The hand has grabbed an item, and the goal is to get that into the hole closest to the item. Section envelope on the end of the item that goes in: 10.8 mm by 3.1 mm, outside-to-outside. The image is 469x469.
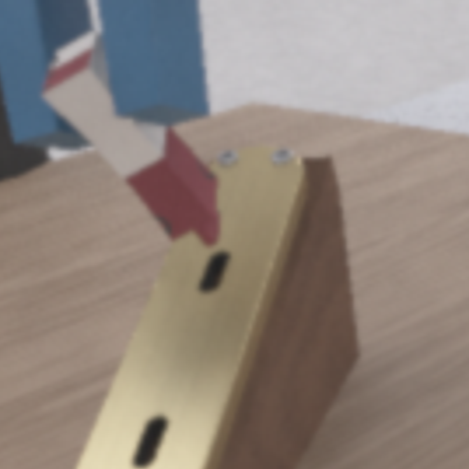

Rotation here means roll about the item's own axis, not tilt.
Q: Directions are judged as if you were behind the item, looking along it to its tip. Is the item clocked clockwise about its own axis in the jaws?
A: no
